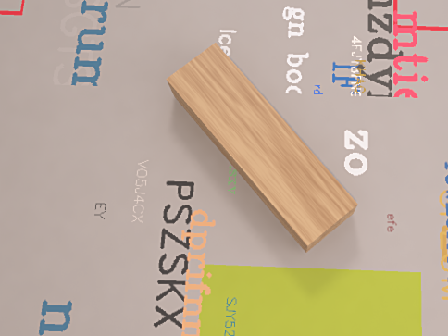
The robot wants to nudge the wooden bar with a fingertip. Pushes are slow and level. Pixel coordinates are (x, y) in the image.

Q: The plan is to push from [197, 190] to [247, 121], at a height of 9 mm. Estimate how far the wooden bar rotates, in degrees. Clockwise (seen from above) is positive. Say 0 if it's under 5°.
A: 27
